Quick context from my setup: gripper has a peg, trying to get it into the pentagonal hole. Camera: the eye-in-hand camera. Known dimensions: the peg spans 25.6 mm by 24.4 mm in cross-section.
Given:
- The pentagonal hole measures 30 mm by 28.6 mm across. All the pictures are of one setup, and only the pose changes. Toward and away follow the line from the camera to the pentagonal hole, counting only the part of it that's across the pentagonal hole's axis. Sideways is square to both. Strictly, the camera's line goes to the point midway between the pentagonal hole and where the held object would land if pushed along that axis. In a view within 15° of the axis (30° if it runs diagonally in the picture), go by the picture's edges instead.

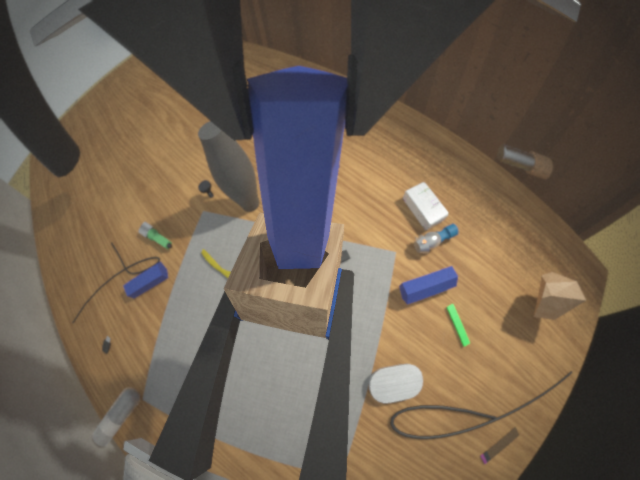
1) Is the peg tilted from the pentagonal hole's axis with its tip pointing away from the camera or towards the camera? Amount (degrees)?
Away, 6°

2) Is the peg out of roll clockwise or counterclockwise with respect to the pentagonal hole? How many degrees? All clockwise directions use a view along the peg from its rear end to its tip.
Counterclockwise, 16°

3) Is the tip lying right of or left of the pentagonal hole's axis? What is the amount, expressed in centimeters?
Right, 0.38 cm

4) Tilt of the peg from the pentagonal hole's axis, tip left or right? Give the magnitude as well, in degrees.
Left, 2°

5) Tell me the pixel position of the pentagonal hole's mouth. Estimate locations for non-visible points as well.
[290, 257]

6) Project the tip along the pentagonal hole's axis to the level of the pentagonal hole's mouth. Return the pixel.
[299, 250]

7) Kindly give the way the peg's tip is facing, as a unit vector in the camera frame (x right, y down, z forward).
[-0.06, 0.58, 0.81]

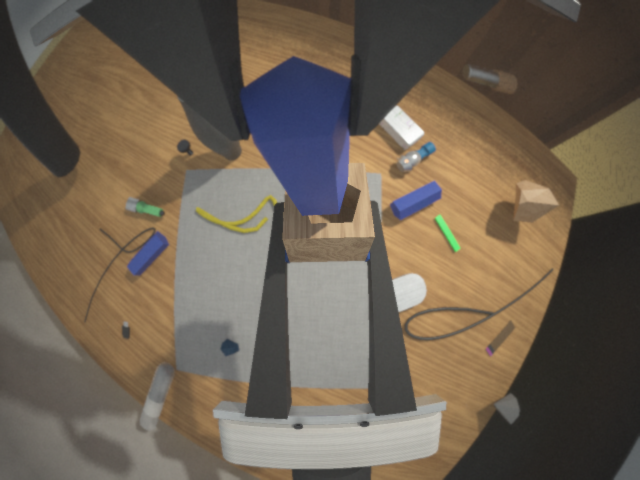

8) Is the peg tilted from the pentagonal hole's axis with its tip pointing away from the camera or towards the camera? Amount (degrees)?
Away, 17°

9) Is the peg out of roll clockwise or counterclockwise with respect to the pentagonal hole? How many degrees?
0°

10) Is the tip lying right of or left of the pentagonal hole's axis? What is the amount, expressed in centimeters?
Left, 0.51 cm

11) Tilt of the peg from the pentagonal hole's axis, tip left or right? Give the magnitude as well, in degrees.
Right, 4°

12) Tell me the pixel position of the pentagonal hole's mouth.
[330, 199]

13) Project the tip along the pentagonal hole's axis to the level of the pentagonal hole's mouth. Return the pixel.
[319, 202]

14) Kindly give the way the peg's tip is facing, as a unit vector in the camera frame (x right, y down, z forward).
[0.09, 0.14, 0.99]

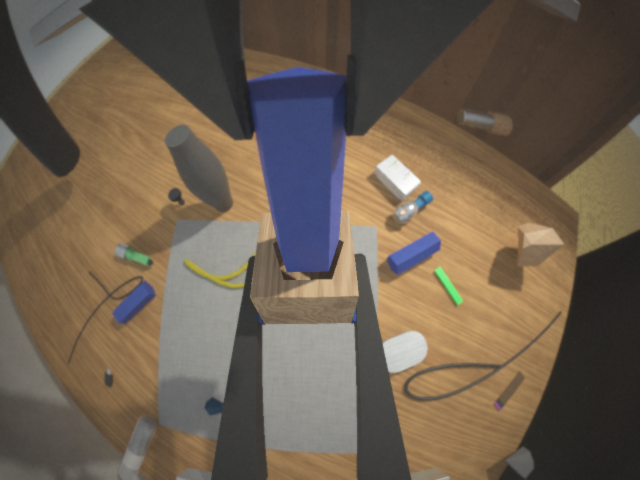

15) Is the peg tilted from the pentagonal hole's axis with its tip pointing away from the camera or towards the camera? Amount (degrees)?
0°

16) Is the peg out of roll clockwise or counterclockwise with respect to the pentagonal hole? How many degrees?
0°

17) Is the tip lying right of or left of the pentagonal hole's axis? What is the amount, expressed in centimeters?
0.00 cm

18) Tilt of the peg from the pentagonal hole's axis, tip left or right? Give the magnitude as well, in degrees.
0°

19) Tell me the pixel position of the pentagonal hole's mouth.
[308, 252]

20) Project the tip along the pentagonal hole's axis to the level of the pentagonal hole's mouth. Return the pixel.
[308, 252]

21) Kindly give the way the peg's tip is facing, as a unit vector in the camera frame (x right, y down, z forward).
[0.01, 0.61, 0.80]

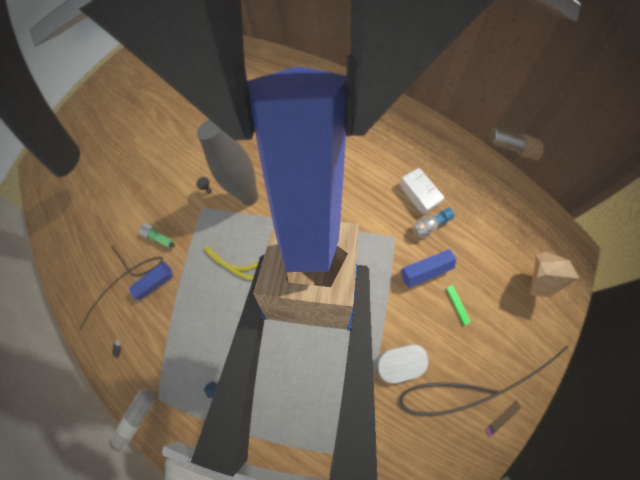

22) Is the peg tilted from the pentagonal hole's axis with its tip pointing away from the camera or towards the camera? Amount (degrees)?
0°

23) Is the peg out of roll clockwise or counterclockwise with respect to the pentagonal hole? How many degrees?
Counterclockwise, 9°

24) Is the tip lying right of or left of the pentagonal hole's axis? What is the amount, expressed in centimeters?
Left, 0.19 cm

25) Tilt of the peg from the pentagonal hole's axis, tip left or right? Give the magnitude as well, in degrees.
0°

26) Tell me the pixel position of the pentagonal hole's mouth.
[313, 259]

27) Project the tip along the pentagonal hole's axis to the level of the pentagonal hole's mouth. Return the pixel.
[308, 262]

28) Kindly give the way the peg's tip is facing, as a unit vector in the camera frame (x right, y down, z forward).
[0.01, 0.61, 0.80]

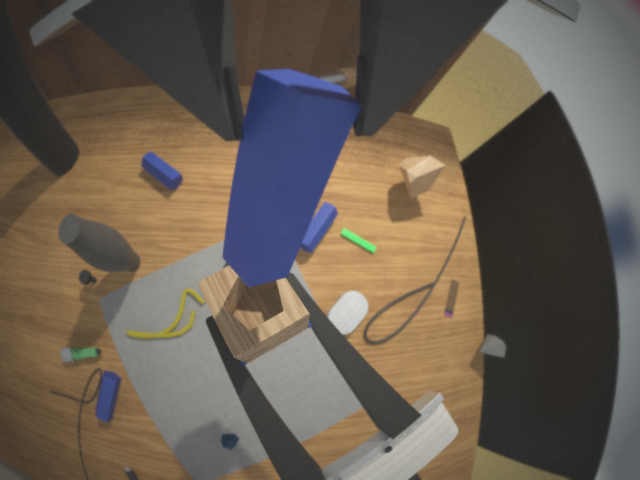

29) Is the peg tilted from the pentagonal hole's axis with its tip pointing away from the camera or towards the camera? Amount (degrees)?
Towards, 5°

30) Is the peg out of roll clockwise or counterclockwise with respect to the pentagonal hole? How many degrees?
Clockwise, 5°

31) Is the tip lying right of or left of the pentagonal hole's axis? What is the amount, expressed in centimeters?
Right, 0.78 cm

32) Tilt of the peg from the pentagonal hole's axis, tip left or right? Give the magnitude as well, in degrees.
Left, 21°

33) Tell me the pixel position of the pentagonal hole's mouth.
[253, 298]

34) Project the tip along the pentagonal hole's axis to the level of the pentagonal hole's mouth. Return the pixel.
[267, 290]

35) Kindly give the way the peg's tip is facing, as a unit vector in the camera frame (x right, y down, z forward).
[-0.33, 0.68, 0.66]

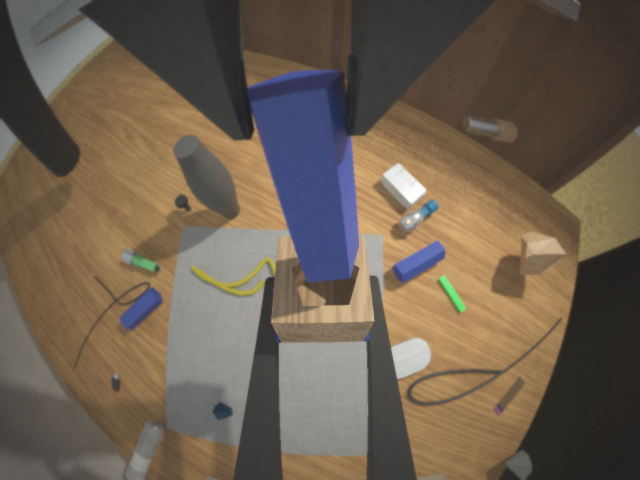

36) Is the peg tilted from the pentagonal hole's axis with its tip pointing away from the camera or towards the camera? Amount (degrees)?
Towards, 5°

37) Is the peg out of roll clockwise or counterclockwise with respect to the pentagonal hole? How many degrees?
0°

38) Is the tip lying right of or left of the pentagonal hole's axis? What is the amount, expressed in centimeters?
Right, 0.06 cm

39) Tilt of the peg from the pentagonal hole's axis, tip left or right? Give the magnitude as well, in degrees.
Right, 8°

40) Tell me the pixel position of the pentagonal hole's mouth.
[325, 278]

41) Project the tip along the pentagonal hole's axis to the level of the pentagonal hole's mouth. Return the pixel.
[327, 274]

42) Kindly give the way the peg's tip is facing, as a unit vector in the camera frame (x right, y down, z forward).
[0.15, 0.67, 0.73]

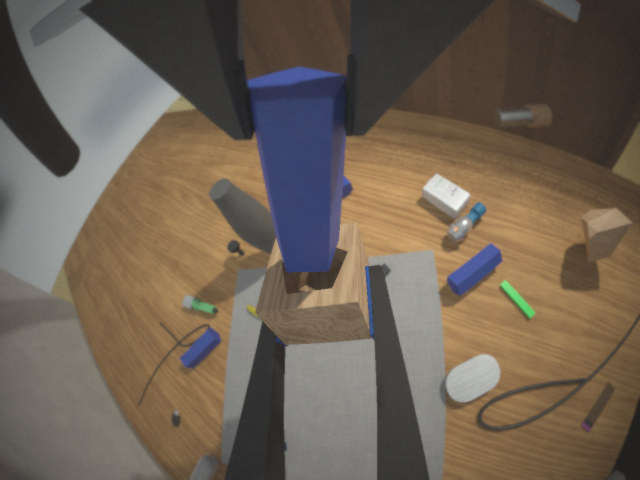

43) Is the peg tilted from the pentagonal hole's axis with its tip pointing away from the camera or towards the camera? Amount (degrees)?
Away, 17°

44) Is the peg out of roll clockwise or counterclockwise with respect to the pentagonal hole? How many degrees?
Counterclockwise, 4°

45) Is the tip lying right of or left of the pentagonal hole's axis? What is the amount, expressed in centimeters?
Right, 0.17 cm

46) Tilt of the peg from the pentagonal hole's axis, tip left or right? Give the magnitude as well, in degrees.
Left, 12°

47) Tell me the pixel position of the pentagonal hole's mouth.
[312, 266]

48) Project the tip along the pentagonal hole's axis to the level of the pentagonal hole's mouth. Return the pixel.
[313, 260]

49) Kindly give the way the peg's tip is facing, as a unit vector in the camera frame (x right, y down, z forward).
[0.01, 0.61, 0.80]
